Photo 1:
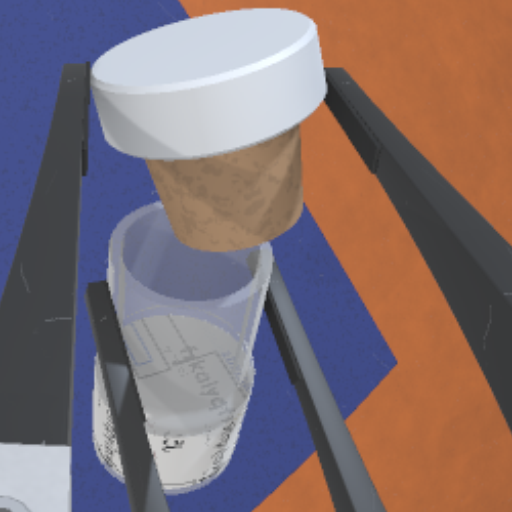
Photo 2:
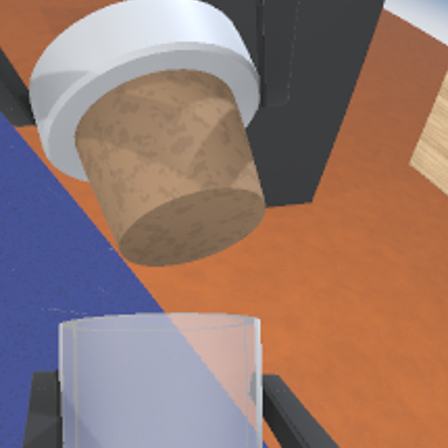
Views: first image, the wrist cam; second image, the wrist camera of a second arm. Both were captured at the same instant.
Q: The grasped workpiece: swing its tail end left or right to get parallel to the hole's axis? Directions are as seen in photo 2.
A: Right

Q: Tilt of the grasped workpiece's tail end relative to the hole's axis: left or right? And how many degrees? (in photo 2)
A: 14° left

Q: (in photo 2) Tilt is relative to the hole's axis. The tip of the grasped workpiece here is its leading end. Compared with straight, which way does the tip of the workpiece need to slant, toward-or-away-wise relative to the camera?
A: Away from the camera

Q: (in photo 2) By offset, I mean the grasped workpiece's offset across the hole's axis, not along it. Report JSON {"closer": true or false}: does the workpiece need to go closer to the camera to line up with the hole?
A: {"closer": false}

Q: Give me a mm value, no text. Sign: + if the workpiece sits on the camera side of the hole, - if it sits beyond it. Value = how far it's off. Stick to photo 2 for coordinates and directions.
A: 7.2

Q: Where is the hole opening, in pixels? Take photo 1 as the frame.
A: [191, 249]

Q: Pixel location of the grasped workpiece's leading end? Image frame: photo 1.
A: [237, 214]

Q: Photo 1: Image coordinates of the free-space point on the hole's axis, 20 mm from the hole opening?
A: [200, 180]

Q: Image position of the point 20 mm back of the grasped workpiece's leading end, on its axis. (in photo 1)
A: [219, 128]

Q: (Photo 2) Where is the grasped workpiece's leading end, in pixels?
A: [193, 230]

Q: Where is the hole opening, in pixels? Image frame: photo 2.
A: [159, 323]

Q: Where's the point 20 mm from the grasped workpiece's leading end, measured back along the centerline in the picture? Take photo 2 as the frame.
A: [161, 140]

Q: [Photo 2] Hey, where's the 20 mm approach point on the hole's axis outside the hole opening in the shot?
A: [155, 218]

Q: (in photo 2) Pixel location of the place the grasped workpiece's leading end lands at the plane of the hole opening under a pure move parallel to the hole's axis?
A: [197, 319]

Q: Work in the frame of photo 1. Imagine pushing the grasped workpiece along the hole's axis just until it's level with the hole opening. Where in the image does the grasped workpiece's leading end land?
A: [228, 269]
